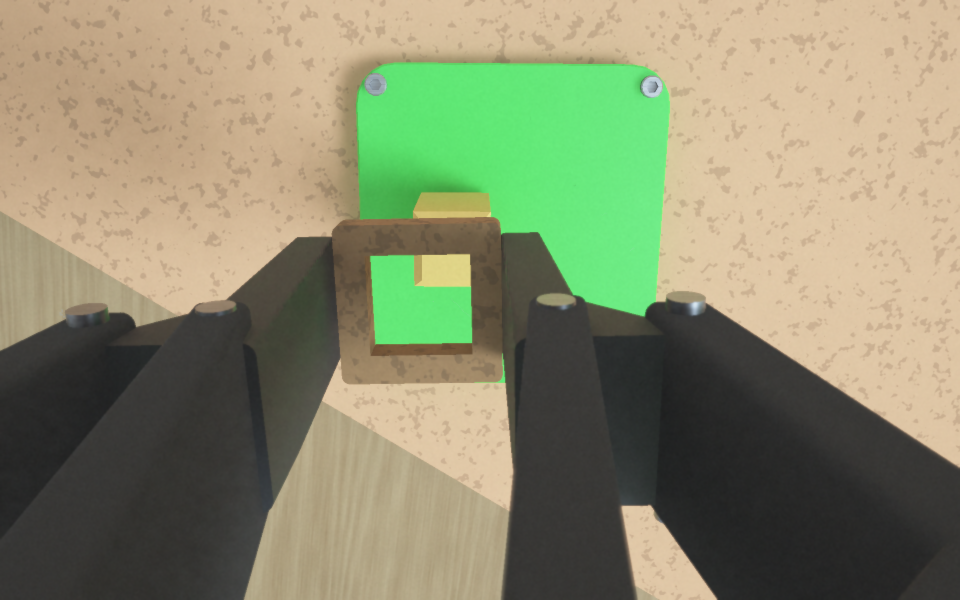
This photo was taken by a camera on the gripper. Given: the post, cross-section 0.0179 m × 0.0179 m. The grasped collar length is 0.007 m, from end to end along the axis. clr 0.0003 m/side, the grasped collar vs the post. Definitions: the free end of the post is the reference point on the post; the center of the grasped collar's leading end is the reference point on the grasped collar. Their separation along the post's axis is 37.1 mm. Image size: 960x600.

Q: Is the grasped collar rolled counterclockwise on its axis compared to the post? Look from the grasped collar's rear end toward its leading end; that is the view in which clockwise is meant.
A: yes

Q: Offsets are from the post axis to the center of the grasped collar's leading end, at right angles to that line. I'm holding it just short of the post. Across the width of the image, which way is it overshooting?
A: To the left.

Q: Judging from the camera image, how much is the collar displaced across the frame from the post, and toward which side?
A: 4.3 mm toward the left

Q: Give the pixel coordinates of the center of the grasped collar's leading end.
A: [422, 296]

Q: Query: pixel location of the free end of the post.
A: [451, 251]

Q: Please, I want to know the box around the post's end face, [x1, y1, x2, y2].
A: [421, 221, 482, 280]

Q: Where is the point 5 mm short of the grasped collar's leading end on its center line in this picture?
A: [420, 303]

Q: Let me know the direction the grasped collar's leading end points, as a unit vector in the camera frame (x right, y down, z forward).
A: [0.01, -0.27, 0.96]

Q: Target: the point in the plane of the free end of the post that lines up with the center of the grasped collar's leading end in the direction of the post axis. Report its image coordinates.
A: [432, 251]

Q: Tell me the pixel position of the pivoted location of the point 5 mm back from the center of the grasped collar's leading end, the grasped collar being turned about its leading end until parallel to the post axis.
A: [420, 304]

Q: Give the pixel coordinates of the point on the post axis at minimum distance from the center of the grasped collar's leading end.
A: [445, 296]
